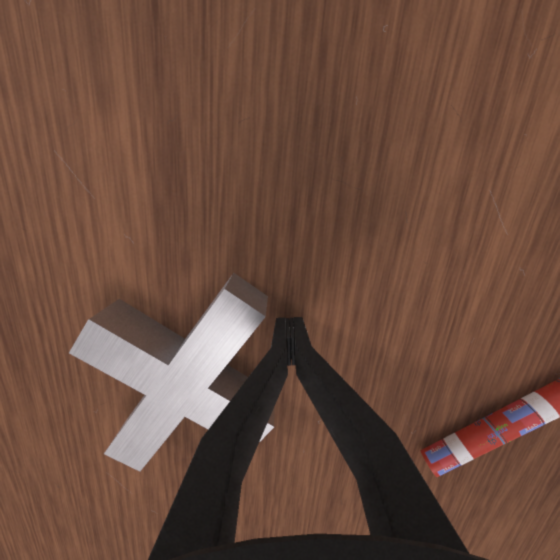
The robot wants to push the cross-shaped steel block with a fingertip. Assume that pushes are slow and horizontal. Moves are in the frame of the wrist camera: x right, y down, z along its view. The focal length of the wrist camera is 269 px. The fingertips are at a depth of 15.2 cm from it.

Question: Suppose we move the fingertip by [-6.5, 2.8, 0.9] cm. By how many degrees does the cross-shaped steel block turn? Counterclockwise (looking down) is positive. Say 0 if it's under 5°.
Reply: 0

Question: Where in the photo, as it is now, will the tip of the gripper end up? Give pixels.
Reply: [179, 374]

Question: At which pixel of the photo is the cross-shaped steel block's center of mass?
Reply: [185, 375]
